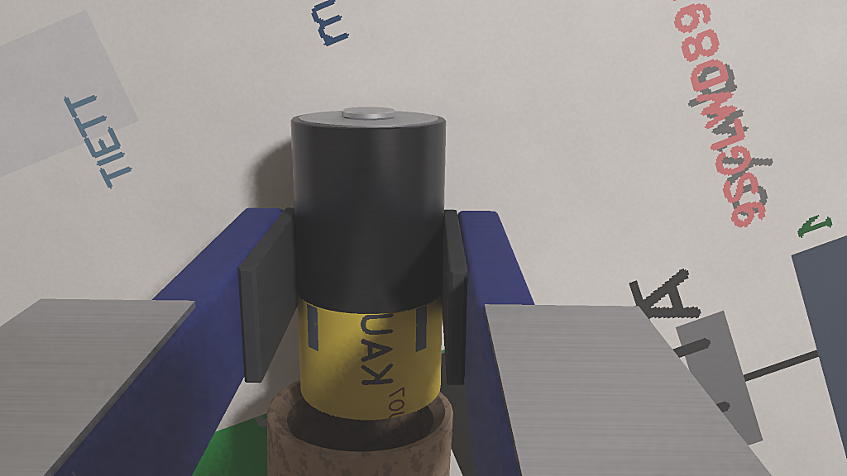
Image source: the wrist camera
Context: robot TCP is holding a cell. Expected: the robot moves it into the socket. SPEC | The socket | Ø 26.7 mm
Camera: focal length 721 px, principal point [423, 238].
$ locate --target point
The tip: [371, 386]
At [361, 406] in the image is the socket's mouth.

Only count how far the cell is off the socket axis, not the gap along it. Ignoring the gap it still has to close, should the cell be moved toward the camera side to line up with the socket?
Yes
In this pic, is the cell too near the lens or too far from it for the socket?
Too far
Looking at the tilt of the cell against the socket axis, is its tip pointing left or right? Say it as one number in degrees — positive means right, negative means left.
2.0
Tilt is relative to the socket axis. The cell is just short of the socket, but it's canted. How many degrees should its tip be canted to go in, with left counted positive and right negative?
+2.0°
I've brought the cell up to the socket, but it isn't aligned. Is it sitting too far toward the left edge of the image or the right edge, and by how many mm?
The right edge, 1.7 mm
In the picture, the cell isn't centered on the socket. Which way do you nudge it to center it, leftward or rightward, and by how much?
Leftward, 1.7 mm
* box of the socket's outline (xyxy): [287, 375, 433, 445]
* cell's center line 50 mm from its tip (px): [369, 117]
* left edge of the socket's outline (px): [287, 406]
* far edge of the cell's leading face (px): [371, 356]
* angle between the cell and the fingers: 90.0°
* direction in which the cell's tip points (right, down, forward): [-0.01, 0.96, 0.27]
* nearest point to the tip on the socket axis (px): [361, 396]
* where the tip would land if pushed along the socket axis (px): [370, 396]
